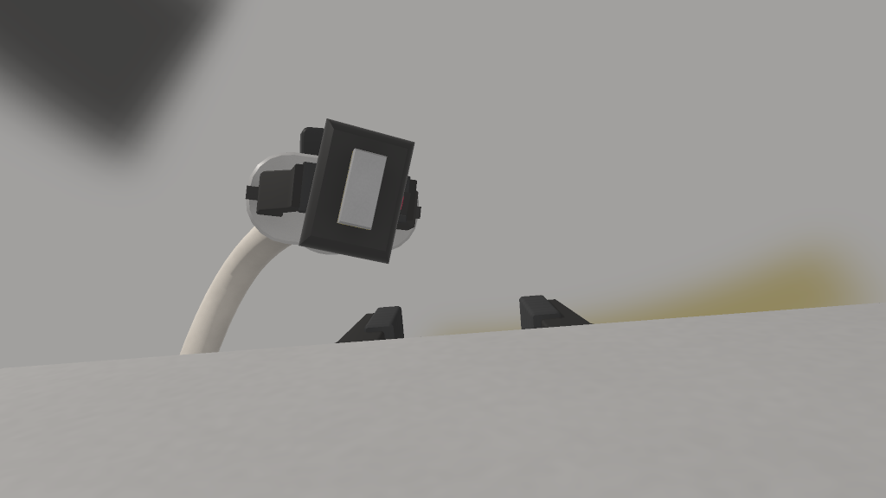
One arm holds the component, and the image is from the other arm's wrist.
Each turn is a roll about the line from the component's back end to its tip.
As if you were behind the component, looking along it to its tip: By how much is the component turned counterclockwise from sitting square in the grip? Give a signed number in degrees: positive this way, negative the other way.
6.4
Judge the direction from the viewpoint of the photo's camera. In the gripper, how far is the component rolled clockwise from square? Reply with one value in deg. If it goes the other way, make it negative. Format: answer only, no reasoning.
6.4
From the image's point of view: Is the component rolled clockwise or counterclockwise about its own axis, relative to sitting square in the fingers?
Clockwise
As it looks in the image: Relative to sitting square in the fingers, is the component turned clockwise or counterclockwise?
Clockwise
